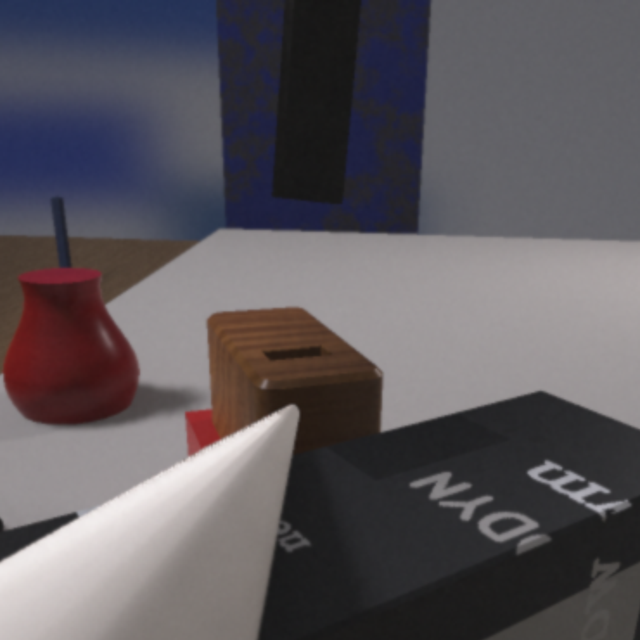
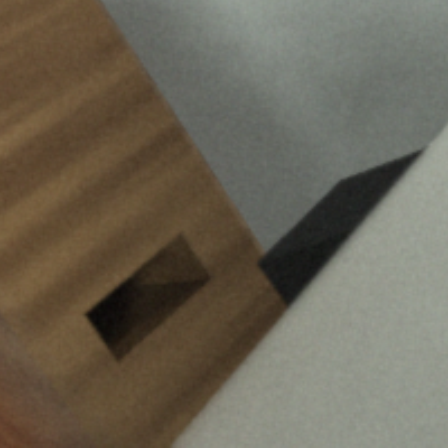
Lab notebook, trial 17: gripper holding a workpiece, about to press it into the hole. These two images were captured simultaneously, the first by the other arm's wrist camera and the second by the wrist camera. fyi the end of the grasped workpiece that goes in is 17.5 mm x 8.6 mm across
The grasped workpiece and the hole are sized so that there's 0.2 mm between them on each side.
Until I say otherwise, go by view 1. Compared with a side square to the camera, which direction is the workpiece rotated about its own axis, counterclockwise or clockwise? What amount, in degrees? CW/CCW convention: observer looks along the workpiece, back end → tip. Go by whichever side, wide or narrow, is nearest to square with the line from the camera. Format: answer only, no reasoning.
counterclockwise, 18.0°
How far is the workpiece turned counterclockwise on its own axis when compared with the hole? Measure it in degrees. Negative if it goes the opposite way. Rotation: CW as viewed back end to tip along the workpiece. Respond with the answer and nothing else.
0.0
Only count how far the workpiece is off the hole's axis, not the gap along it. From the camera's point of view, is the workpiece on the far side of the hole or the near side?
The far side
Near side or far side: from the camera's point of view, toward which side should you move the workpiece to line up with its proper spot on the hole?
Near side
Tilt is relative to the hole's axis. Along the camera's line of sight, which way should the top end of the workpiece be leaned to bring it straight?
Toward the camera
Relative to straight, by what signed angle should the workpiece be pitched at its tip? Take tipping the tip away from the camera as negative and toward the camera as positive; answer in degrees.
-6.5°
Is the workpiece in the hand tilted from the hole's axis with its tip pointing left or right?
left
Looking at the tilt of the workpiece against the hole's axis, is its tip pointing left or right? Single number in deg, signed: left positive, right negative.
4.8
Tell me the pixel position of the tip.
(307, 201)
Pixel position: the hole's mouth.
(296, 352)
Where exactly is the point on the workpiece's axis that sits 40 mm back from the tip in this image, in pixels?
(319, 39)
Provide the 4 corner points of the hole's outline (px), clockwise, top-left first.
(262, 350), (321, 345), (331, 354), (270, 360)
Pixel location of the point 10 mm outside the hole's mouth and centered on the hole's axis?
(296, 319)
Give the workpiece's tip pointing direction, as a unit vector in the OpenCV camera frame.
[-0.10, 0.96, 0.27]
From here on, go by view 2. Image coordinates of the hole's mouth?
(151, 295)
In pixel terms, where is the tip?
(317, 245)
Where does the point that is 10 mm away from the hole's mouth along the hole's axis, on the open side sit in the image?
(185, 293)
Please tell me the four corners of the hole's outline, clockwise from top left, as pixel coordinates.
(85, 314), (182, 233), (212, 278), (119, 362)
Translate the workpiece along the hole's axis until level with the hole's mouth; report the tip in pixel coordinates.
(162, 262)
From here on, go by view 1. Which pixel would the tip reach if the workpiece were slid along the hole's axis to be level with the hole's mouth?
(307, 348)
